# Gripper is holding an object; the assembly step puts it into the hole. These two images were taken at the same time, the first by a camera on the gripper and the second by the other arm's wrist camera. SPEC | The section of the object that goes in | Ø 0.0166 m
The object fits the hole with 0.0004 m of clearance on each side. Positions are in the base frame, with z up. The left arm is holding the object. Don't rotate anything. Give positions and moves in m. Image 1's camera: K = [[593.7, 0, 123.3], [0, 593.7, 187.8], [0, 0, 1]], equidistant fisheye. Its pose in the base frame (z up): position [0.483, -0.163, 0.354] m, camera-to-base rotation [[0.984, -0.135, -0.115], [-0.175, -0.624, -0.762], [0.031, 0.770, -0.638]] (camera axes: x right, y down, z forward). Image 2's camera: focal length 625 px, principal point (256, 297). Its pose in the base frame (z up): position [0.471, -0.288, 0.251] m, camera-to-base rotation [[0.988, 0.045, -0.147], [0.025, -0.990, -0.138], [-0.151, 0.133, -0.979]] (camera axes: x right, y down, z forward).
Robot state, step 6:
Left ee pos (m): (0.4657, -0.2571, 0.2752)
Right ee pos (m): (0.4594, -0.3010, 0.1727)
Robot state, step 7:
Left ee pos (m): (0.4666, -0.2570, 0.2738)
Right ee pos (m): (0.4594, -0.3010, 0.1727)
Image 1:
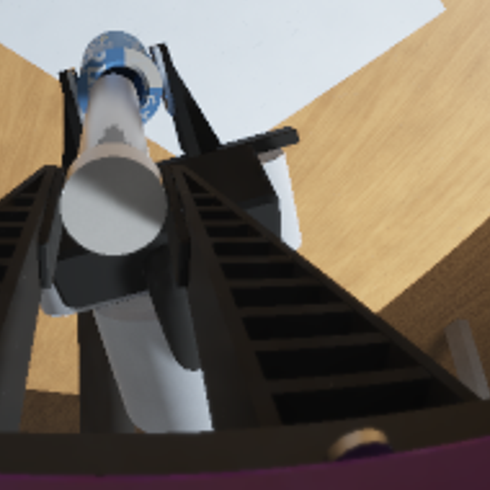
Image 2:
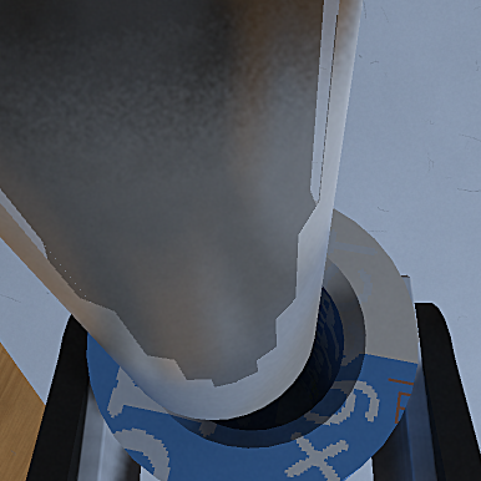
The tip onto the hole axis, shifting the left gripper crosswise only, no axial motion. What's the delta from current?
(0.0027, 0.0008, -0.0007)
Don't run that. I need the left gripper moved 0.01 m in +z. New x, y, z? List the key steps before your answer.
Now at (0.4666, -0.2570, 0.2738)
Move by (0.0000, 0.0000, 0.0100)
x: 0.4666 + 0.0000 = 0.4666
y: -0.2570 + 0.0000 = -0.2570
z: 0.2738 + 0.0100 = 0.2838
So: (0.4666, -0.2570, 0.2838)
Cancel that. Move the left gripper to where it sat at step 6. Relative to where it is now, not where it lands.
(-0.0009, -0.0001, 0.0014)
